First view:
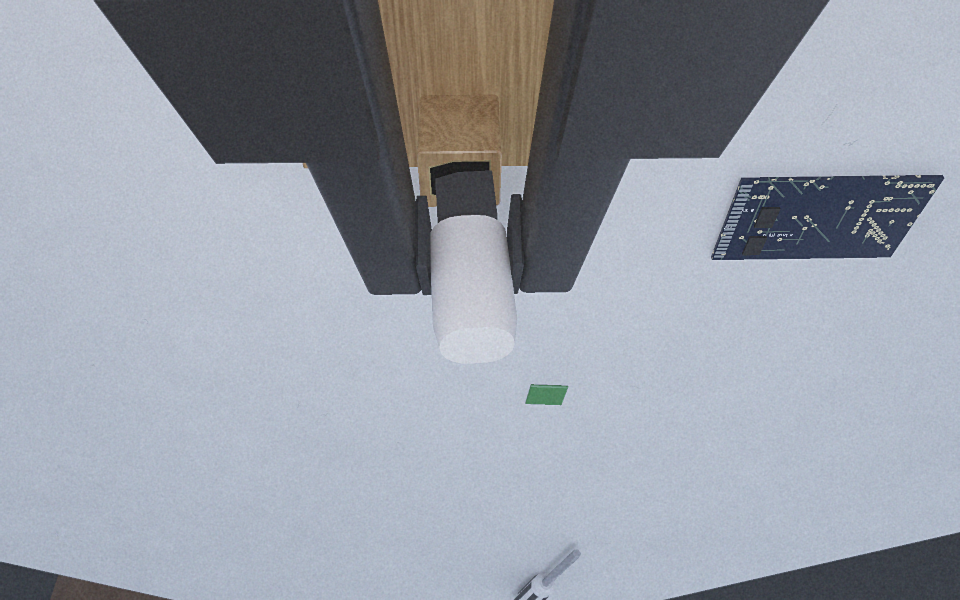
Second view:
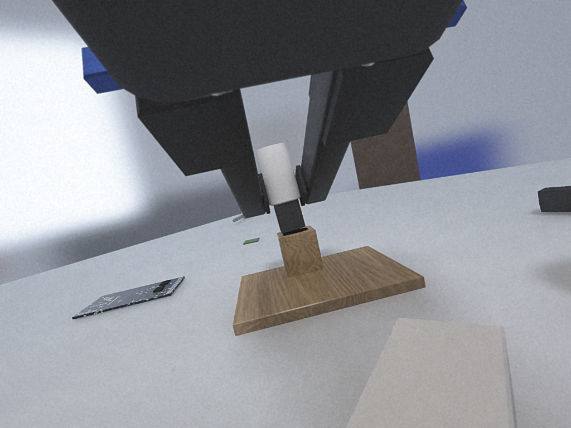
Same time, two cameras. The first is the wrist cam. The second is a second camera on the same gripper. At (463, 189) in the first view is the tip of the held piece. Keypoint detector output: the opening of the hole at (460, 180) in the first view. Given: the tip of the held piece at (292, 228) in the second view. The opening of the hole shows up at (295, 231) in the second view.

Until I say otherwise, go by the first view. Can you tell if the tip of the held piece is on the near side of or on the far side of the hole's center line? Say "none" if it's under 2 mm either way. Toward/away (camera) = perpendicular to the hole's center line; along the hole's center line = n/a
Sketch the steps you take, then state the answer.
The first view: tip at (463, 189), hole at (460, 180)
The second view: tip at (292, 228), hole at (295, 231)
Let g be the gap along the axis, d the offset away from the first view's camera, and s the offset to the right in the first view
s ≈ 1.0 mm
In the first view it looks 2.1 mm out along the axis: 0.68 g + 0.74 d = 2.1
In the second view it looks 1.8 mm out along the axis: 0.98 g + 0.18 d - 0.01 s = 1.8
Solving: g = 1.6 mm, d = 1.4 mm
Answer: none

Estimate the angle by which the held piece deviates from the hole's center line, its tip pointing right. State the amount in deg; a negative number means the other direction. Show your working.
Tip at (463, 189)
50 mm back along its center line: (477, 344)
If it were straight, that would be at (465, 344)
The difference has a component of 11.8 px right
At about 4.5 px/mm, that's 11.8 / 4.5 = 2.6 mm
Its tail end leans asin(2.6 / 50) = 3° that way, so its tip points left
Answer: -3

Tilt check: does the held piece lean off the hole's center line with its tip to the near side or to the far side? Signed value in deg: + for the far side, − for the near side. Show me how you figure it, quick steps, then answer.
If it were straight, the held piece would be seen about 43° from end-on
It's seen about 43° from end-on
Its tail end leans 43 - 43 = 0°
Answer: 0

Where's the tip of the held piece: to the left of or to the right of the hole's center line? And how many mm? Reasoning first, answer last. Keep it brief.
Tip at (463, 189), hole at (460, 180)
Gap along the axis ≈ 1.6 mm
Pushed straight in, it lands at (463, 184)
Its miss has a component of 3.9 px right
Scale that way ≈ 3.76 px/mm
Offset = 3.9 / 3.76 = 1.0 mm
Answer: 1.0 mm right
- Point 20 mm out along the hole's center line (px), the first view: (460, 236)
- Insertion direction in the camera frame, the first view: [-0.02, -0.79, 0.61]
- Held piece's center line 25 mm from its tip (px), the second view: (281, 188)
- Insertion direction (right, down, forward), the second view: [0.21, 0.97, 0.11]
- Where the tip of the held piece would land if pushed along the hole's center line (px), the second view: (293, 231)
